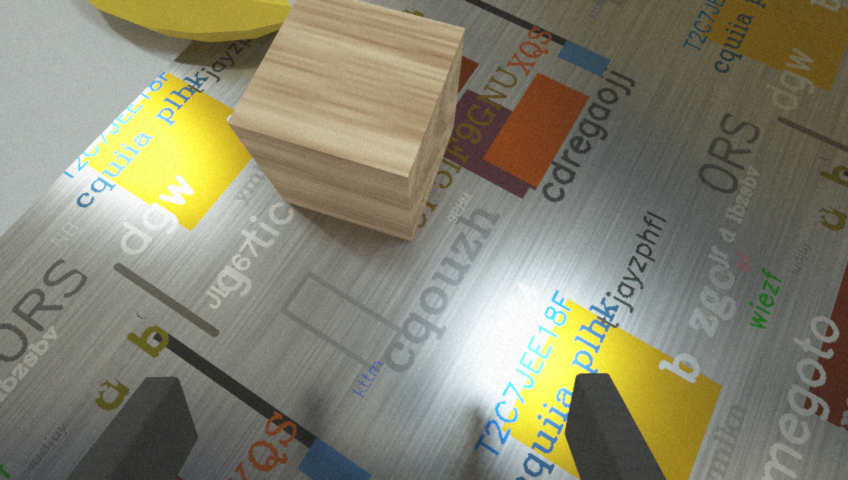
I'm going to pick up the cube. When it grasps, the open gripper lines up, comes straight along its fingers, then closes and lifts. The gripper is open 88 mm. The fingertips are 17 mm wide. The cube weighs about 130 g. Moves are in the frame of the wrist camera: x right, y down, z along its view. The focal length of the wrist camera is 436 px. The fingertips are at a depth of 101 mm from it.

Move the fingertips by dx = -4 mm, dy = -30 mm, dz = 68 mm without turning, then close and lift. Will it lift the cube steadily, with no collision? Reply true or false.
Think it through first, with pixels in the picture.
Open fingertips: (273, 262) and (500, 260)
Their height above the table: 14 mm
Way in: clear.
Between the pads: nothing. They close 10 mm to the side of it.
Answer: false

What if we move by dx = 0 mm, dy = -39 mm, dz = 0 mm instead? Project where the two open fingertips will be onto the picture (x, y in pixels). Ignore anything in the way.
(190, 238) and (568, 235)

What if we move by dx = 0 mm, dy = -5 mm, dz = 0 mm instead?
(190, 387) and (568, 384)

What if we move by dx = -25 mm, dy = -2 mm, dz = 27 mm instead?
(154, 364) and (453, 361)

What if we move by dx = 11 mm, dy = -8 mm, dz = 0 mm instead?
(239, 375) and (617, 372)

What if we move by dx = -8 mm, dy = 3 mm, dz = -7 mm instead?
(139, 434) and (544, 430)

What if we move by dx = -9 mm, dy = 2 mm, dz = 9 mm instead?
(173, 404) and (523, 400)

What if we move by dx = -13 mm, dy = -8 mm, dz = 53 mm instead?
(233, 326) and (481, 324)
